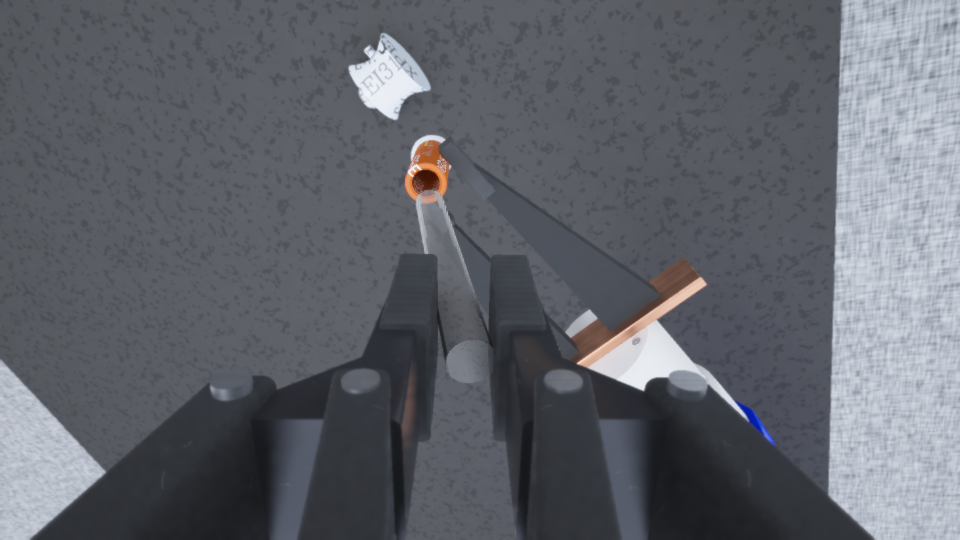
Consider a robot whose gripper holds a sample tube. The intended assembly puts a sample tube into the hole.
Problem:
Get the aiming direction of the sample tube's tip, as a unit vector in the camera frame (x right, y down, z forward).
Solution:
[-0.17, -0.41, 0.90]

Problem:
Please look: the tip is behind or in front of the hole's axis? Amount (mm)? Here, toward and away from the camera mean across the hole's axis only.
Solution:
in front, 2.7 mm

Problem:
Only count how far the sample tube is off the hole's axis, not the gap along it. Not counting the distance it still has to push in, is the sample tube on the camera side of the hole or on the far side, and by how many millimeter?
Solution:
On the camera side, 2.7 mm.

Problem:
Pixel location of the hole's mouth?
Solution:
(425, 183)

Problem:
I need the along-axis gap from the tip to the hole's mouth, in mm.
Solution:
29.6 mm

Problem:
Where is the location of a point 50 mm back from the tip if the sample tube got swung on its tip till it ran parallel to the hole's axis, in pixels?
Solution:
(417, 265)

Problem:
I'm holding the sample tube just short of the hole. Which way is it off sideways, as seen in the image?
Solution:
Right.

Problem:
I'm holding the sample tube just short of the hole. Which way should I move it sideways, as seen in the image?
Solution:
Left.

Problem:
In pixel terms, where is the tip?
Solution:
(429, 202)

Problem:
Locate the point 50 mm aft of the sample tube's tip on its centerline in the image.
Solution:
(446, 266)
